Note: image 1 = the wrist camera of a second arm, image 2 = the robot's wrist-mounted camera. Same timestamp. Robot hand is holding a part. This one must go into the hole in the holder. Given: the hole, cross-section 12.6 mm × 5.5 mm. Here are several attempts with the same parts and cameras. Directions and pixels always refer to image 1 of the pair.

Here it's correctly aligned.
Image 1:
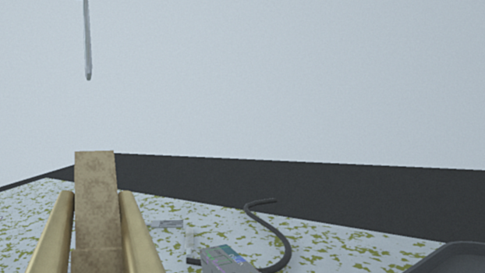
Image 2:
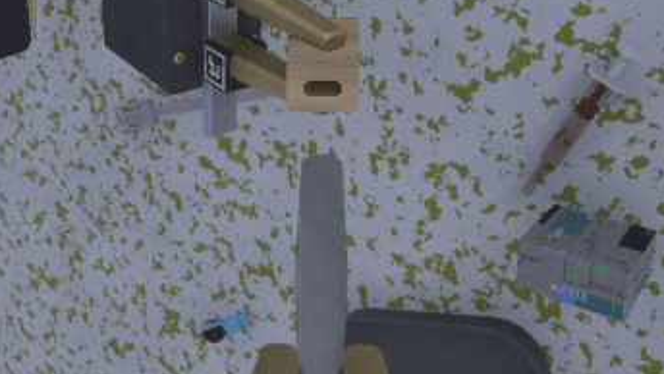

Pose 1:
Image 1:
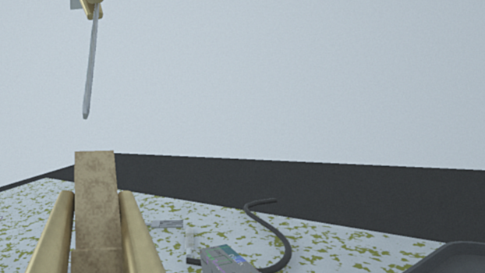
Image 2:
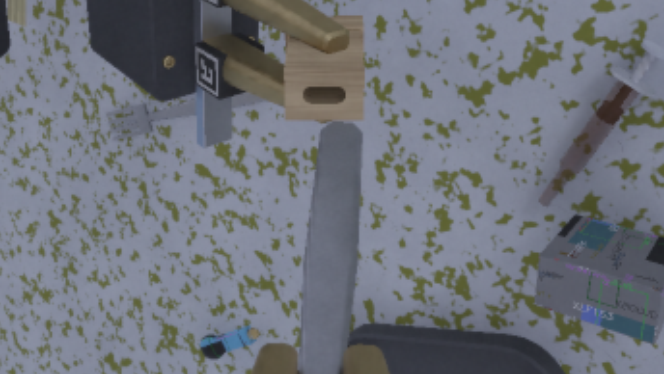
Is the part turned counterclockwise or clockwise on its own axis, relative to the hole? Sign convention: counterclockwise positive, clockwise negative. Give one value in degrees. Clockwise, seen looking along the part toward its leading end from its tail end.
-1
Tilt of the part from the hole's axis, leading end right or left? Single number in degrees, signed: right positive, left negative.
-7
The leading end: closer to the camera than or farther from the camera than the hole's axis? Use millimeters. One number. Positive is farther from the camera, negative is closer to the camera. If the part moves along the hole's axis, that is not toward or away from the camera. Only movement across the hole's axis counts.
4
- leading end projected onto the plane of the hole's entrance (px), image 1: [86, 166]

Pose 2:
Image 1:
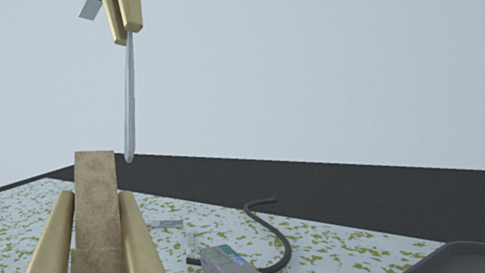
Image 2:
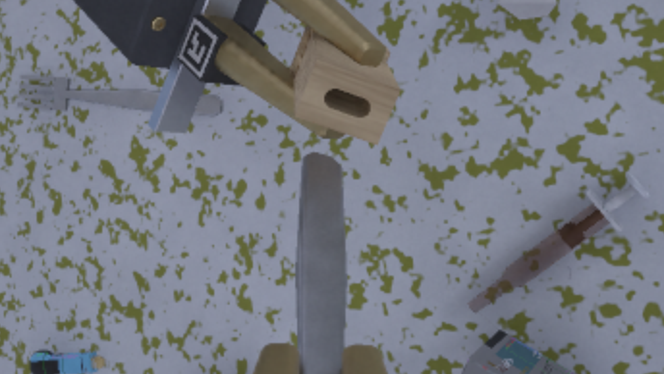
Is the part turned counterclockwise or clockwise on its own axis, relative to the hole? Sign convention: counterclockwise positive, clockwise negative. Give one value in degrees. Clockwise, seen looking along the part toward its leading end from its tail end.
3
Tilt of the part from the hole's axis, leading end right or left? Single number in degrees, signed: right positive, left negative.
-6
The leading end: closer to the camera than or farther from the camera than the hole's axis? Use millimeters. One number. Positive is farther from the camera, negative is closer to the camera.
1
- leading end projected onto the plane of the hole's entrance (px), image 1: [129, 160]

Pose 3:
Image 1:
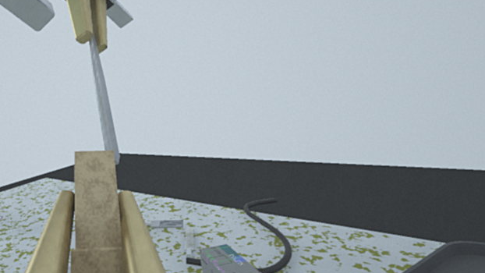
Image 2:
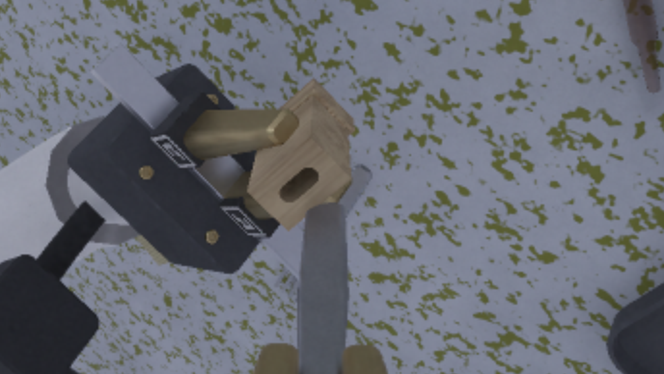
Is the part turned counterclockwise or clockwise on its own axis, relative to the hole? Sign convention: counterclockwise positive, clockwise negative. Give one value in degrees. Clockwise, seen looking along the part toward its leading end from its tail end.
-31
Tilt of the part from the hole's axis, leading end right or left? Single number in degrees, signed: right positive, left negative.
5
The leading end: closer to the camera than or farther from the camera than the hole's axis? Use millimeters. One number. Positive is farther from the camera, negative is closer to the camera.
2
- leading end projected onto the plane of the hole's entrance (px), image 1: [114, 162]

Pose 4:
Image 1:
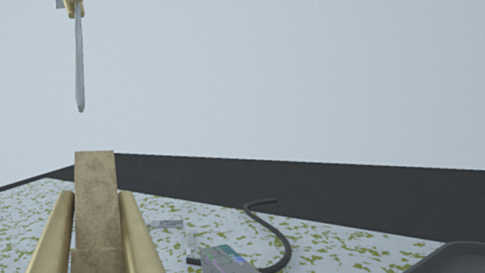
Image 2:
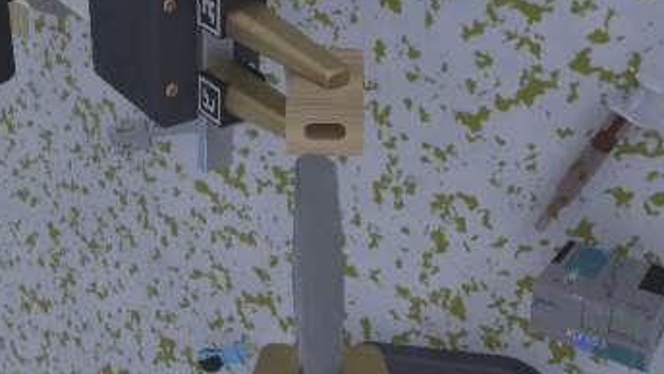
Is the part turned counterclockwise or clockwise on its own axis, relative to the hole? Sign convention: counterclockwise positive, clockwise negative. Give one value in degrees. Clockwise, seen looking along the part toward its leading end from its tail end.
-9
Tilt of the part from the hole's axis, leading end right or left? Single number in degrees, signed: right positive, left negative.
0
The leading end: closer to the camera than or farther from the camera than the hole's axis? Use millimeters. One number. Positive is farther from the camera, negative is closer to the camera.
-3
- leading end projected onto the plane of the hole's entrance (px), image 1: [81, 160]
